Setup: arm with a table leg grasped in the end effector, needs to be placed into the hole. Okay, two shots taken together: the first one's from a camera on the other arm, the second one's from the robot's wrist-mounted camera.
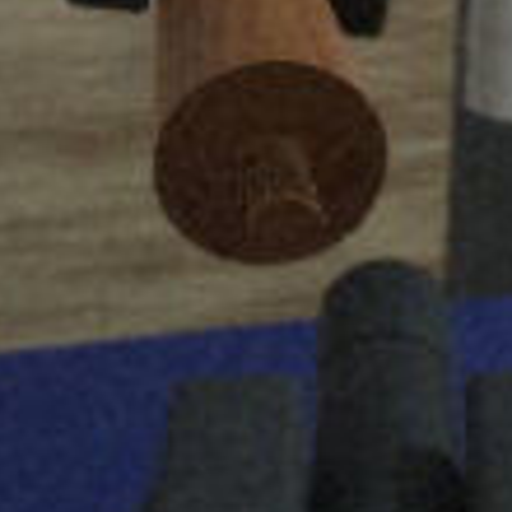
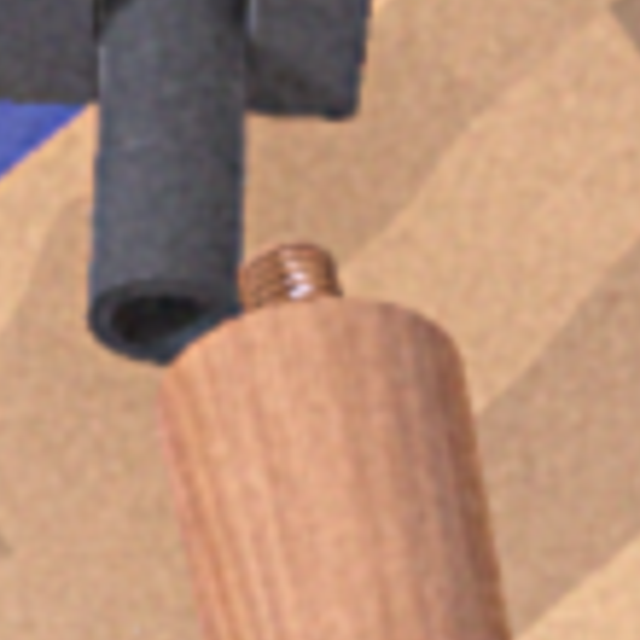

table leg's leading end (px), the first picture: [284, 231]
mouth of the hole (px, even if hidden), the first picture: [385, 317]
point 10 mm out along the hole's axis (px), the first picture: [384, 267]
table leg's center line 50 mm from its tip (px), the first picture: [240, 10]
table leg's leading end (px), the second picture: [286, 270]
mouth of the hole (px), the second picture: [165, 323]
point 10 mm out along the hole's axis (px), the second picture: [161, 426]
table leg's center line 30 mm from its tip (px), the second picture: [349, 590]
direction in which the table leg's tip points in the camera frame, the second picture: [-0.21, -0.83, 0.52]
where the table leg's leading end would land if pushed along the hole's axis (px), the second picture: [286, 263]
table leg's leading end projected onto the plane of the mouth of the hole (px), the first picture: [284, 234]
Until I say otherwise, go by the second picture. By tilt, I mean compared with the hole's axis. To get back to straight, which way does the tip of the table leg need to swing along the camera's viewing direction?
Toward the camera
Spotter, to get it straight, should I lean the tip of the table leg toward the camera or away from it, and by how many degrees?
Toward the camera, 4°
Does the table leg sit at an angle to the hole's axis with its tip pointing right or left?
left
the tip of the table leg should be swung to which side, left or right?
right
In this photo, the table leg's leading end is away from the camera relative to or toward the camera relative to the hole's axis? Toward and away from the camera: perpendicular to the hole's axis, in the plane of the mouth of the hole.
toward
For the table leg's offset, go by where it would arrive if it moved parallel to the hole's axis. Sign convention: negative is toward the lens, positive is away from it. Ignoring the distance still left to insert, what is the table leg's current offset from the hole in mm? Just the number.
-9.0
